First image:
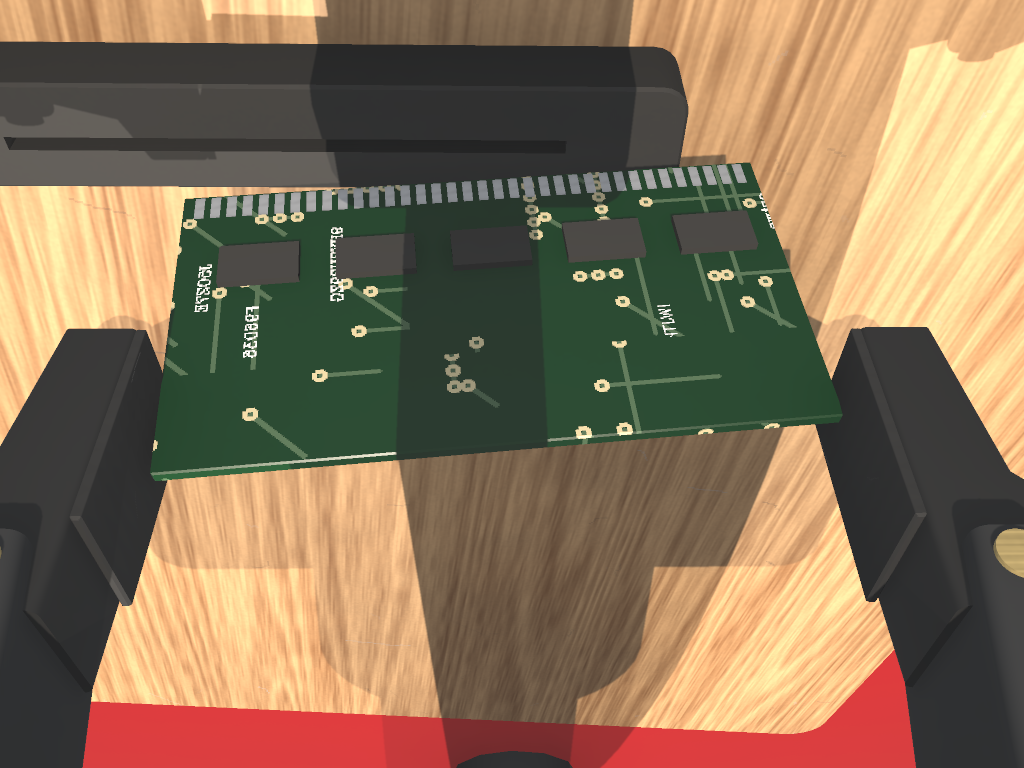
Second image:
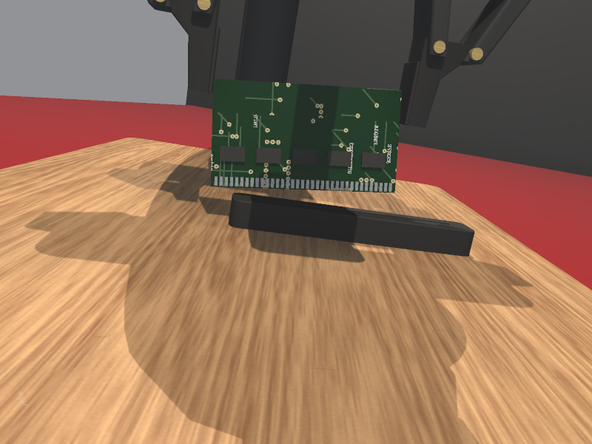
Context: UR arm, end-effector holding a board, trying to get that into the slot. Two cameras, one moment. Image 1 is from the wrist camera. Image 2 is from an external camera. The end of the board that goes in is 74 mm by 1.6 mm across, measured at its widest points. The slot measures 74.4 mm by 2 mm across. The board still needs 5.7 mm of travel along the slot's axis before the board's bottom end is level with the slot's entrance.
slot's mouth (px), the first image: (287, 145)
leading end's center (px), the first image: (473, 183)
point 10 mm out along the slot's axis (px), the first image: (275, 191)
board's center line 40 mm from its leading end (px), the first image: (505, 440)
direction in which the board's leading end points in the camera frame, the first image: [-0.11, -0.81, 0.58]
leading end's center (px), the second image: (304, 189)
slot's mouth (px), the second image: (363, 212)
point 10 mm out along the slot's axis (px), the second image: (367, 188)
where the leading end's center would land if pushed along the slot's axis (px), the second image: (302, 203)
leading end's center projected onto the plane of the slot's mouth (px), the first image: (474, 158)
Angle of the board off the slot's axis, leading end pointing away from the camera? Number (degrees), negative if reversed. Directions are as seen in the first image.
-5.2
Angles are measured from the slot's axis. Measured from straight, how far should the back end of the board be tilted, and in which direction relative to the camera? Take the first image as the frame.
5.2°, toward the camera
